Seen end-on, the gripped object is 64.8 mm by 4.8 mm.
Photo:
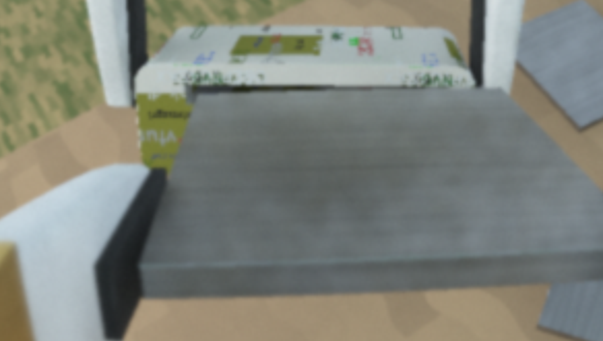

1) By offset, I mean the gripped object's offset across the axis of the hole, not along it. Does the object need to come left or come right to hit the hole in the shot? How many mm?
Left, 8.0 mm
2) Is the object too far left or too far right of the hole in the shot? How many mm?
Right, 8.0 mm
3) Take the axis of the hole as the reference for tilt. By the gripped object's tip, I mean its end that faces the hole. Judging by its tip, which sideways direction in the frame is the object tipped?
Left
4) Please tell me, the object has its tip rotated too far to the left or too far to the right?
Too far to the left.
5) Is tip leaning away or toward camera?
away
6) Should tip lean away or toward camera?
toward
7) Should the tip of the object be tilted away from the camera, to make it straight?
No
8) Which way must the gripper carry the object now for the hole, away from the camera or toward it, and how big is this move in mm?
Away from the camera, 7.9 mm.
